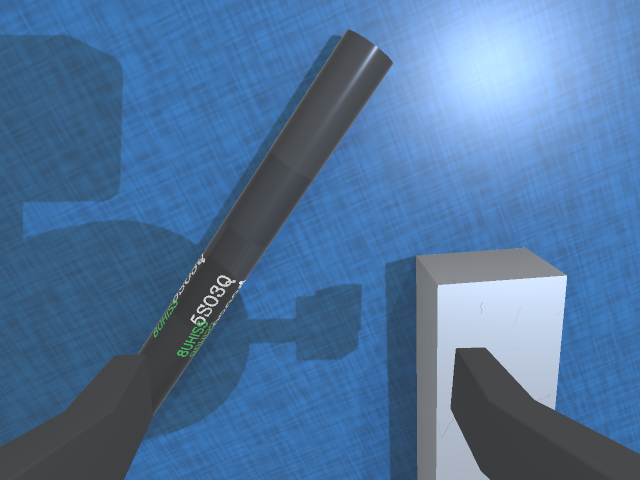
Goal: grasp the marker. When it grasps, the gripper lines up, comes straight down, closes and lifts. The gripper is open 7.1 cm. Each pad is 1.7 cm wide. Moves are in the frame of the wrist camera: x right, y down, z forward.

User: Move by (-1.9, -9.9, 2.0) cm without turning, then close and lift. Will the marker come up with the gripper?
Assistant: No

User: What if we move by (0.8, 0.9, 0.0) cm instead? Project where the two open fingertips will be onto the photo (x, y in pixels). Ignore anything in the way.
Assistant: (184, 425) and (486, 417)
